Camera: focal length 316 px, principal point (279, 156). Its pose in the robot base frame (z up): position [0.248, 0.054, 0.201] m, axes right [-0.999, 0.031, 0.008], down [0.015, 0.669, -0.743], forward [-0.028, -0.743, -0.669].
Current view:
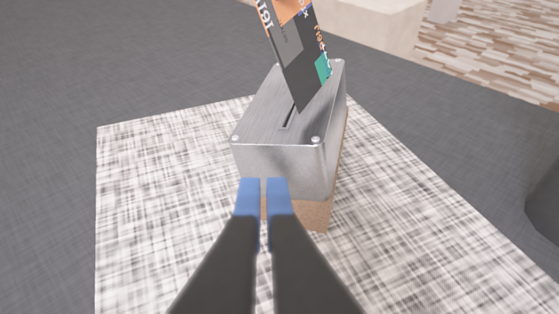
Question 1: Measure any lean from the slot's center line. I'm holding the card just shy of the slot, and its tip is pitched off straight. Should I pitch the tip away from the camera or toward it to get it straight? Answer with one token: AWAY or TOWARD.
AWAY
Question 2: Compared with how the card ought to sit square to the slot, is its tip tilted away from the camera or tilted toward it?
Toward it
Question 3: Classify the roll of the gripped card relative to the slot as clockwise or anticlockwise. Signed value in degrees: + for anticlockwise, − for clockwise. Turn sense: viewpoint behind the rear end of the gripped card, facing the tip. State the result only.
-16
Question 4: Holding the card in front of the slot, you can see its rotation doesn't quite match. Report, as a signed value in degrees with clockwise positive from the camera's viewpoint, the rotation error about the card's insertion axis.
+16 degrees
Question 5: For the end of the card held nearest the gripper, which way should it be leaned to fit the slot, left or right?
right
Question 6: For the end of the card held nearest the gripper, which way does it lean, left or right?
left
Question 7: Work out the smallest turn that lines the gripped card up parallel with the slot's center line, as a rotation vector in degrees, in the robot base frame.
[-4, -11, 0]
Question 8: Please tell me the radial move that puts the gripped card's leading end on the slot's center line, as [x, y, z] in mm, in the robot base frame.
[17.2, -0.4, -3.2]
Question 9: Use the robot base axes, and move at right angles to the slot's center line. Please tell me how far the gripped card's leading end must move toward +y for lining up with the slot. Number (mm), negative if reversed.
-0.4
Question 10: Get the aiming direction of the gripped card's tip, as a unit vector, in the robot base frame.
[-0.37, 0.12, -0.92]
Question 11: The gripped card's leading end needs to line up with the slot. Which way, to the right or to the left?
Left
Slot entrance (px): (293, 104)
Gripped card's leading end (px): (317, 92)
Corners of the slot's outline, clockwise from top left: (300, 86), (302, 86), (285, 126), (283, 126)
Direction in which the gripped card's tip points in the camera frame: [0.36, 0.76, 0.54]
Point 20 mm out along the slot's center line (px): (289, 78)
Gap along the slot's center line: 6.8 mm
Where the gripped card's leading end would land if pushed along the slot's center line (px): (318, 100)
